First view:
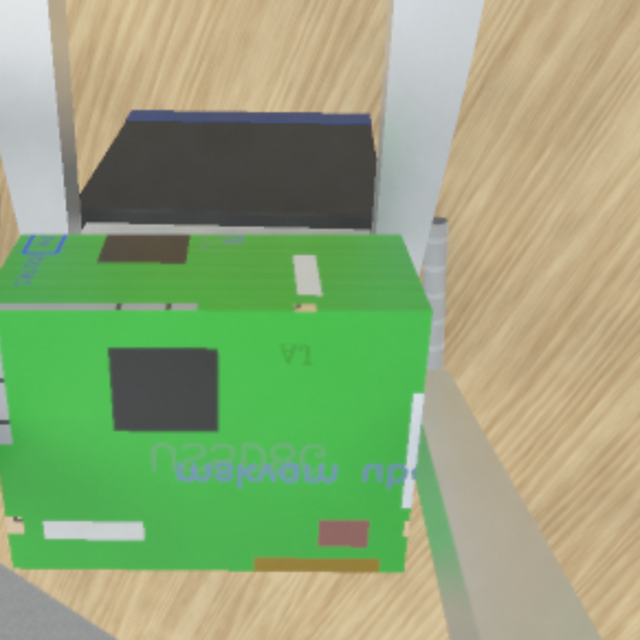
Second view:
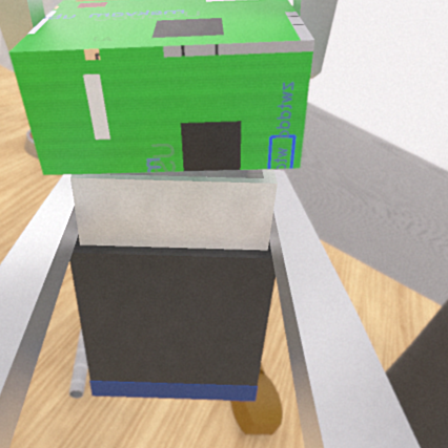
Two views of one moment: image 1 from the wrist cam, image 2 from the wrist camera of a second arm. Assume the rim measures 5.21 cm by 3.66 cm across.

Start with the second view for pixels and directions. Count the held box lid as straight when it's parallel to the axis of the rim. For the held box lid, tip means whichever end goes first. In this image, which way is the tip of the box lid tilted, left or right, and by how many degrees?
Right, 4 degrees

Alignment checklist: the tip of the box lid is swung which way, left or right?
right

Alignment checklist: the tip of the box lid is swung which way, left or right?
right

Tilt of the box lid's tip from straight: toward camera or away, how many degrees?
Away, 2°

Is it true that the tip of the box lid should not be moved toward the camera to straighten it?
No

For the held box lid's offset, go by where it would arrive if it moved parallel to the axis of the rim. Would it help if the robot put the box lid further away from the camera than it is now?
Yes

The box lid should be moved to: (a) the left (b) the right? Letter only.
b

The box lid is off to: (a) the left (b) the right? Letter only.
a

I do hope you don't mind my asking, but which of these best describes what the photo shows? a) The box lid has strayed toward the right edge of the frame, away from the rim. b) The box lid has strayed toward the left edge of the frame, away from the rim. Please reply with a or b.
b
